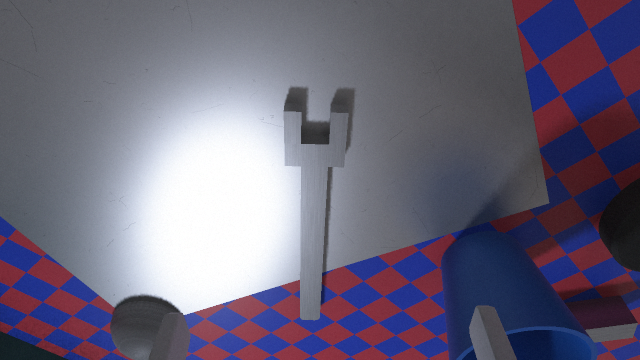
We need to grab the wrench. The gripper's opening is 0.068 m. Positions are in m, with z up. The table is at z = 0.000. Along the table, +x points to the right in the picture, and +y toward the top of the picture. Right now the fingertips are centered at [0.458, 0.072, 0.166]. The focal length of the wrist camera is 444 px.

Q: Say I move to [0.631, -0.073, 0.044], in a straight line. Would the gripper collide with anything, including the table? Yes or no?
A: Yes

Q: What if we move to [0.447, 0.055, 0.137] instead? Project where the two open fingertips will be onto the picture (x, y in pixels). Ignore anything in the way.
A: [182, 273] and [399, 268]

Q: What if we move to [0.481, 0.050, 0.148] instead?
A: [290, 313] and [516, 308]

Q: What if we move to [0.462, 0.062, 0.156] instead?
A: [216, 312] and [467, 307]
